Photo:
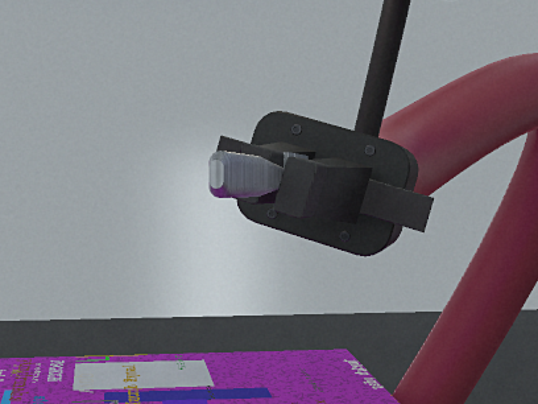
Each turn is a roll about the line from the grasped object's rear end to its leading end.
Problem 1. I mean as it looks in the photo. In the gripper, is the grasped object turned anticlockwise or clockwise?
Anticlockwise

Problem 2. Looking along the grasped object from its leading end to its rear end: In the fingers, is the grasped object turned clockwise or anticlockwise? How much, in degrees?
16° anticlockwise

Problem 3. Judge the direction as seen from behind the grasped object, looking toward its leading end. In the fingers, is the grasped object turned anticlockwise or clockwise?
Clockwise

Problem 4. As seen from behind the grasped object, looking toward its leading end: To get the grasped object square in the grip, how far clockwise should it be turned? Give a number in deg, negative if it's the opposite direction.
-16
